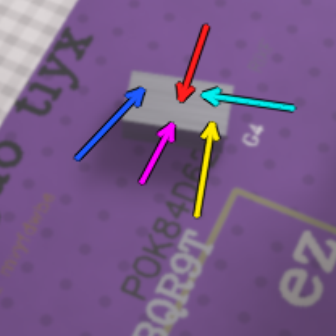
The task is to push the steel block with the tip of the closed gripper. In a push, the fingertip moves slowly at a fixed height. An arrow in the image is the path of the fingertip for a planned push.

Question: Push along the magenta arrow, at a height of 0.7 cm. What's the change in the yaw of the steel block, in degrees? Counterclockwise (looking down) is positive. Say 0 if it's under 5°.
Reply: 0
